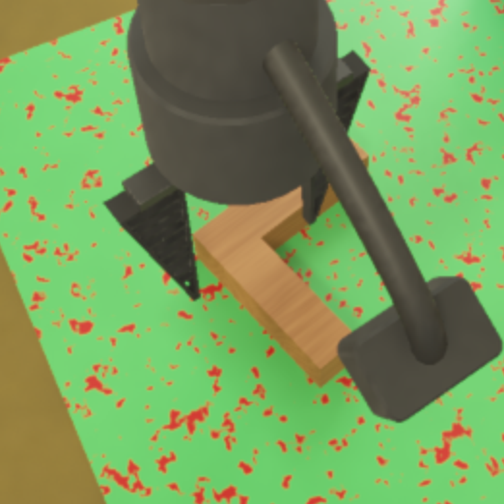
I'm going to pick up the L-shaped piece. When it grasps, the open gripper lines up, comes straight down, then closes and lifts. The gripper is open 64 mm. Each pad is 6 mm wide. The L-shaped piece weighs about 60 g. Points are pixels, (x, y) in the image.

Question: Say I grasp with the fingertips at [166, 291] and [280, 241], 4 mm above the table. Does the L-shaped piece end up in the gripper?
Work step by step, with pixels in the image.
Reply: Way in: a finger hits the L-shaped piece at [285, 219].
Answer: No.
